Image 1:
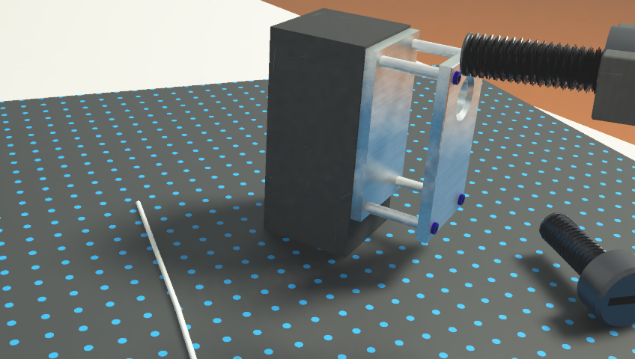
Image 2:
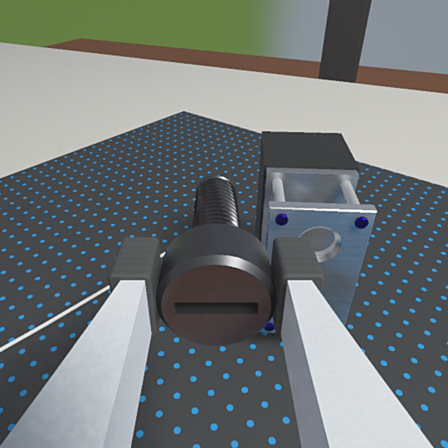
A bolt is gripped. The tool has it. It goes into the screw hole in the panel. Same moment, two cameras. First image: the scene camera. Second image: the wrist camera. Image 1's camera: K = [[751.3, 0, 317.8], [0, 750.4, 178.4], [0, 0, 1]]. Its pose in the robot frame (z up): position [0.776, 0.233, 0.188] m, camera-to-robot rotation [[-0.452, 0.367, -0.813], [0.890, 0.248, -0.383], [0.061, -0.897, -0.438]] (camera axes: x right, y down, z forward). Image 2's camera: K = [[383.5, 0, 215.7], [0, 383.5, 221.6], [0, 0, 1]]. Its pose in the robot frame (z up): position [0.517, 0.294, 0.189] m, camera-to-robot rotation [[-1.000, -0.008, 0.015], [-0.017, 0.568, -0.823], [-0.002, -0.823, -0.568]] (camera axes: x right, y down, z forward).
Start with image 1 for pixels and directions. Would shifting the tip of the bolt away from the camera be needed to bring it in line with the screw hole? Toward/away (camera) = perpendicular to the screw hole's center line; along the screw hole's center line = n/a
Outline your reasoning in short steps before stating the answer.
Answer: Image 1: tip at (465, 54), screw hole at (465, 97)
Image 2: tip at (216, 193), screw hole at (318, 245)
Let g be the gap along the axis, d the offset away from image 1's camera, and s the offset downward in image 1
s ≈ -16.3 mm
In image 1 it looks -3.7 mm out along the axis: 0.96 g + 0.28 d + 0.01 s = -3.7
In image 2 it looks -32.7 mm across the axis (right is positive): 0.8 d - 0.6 s = -32.7
Solving: g = 11.8 mm, d = -53.1 mm
Answer: yes

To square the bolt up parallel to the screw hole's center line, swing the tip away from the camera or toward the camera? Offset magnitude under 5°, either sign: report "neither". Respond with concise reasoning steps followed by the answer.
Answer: If it were straight, the bolt would be seen about 73° from end-on
It's seen about 76° from end-on
Its back end leans 76 - 73 = 3° away from the camera, so its tip points toward the camera
Answer: neither

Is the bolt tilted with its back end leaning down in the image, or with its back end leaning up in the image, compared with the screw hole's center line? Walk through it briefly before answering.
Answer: Tip at (465, 54)
30 mm back along its center line: (551, 65)
If it were straight, that would be at (549, 71)
The difference has a component of 6.7 px up in the image
At about 3.01 px/mm, that's 6.7 / 3.01 = 2.2 mm
Its back end leans asin(2.2 / 30) = 4° that way, so its tip points down in the image
Answer: up
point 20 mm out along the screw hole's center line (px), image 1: (510, 108)
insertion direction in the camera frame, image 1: [-0.86, -0.27, 0.43]
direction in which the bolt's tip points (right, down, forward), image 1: [-0.90, -0.19, 0.39]
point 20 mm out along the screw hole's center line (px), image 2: (325, 275)
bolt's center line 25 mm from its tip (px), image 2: (216, 228)
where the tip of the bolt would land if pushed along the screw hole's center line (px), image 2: (218, 179)
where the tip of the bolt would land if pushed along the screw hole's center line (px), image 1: (435, 47)
